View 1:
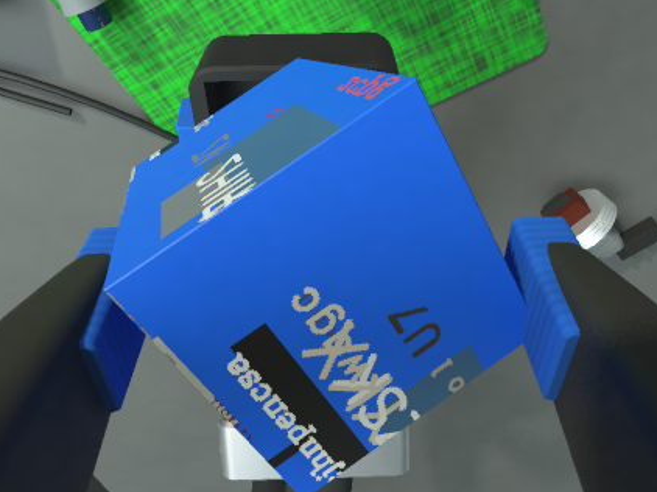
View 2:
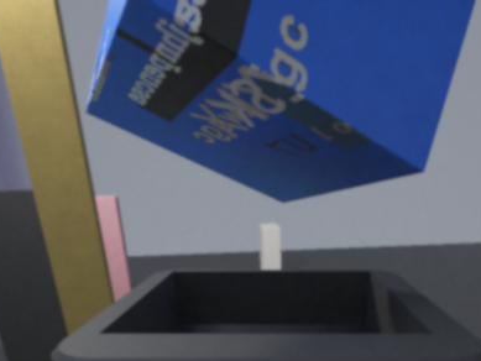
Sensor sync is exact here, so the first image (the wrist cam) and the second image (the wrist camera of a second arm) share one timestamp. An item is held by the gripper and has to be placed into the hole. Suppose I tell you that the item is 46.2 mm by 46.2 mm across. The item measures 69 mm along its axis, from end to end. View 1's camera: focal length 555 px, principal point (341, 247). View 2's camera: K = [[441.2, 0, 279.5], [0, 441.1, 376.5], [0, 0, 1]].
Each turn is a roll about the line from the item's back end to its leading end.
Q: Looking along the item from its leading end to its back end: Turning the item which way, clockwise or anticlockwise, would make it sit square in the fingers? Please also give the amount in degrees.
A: 30° anticlockwise
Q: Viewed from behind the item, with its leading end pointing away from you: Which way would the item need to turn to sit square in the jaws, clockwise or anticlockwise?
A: clockwise
